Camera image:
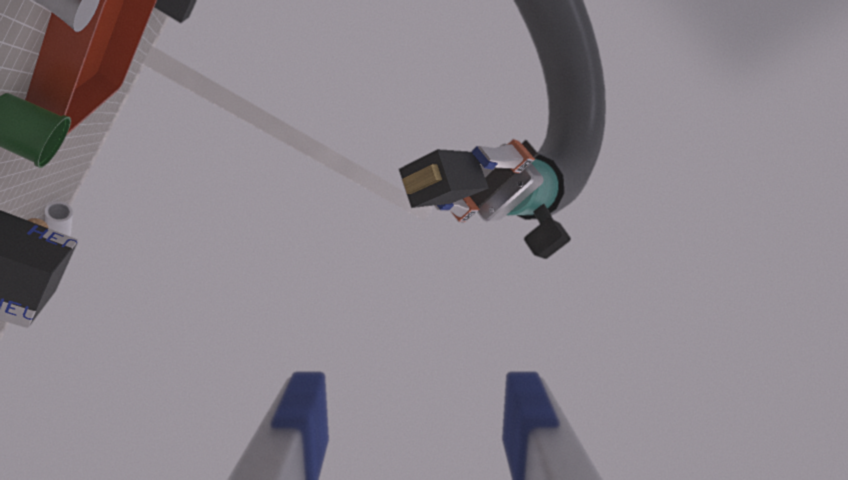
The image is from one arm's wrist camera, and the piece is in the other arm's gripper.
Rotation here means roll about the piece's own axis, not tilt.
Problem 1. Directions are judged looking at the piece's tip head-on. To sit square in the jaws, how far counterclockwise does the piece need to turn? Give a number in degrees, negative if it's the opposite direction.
20.8

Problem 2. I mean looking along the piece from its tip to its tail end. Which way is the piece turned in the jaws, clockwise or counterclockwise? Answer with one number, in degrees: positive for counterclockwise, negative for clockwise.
-20.8

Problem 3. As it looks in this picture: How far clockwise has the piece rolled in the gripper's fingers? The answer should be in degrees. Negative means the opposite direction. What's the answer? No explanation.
20.8
